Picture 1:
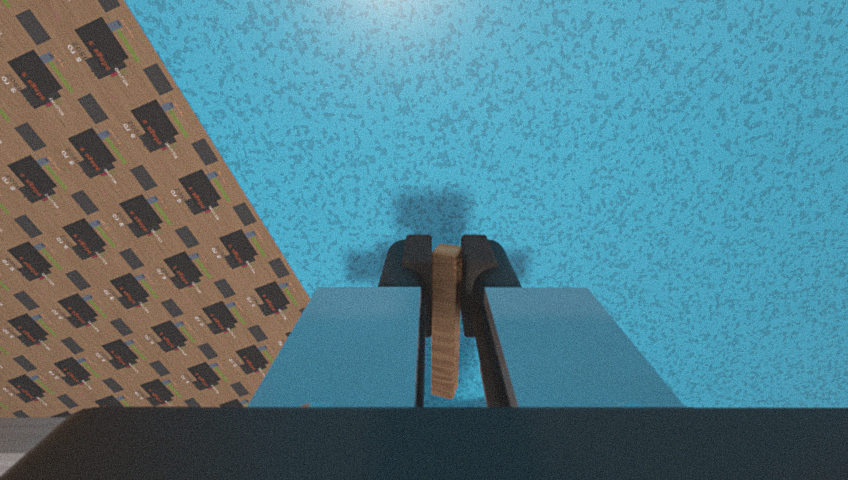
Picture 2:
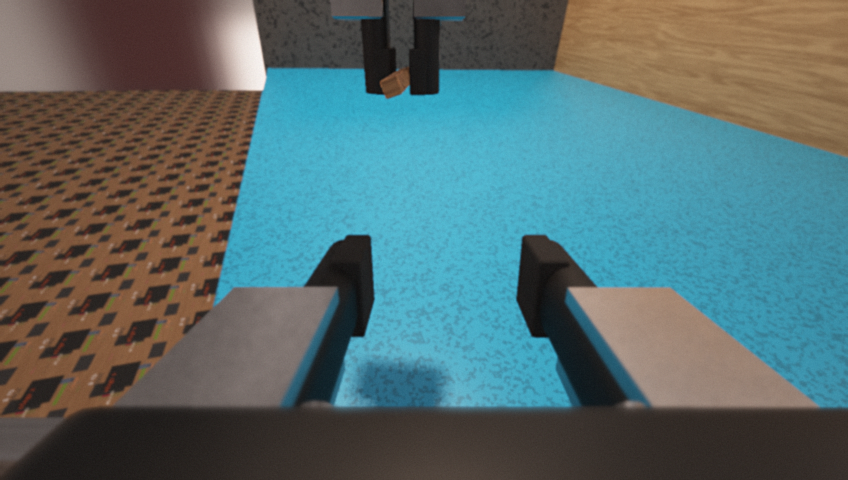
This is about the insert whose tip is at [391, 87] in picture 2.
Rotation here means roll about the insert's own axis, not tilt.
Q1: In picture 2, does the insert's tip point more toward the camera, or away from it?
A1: toward

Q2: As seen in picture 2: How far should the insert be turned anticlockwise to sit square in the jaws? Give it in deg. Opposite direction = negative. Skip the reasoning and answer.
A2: -19
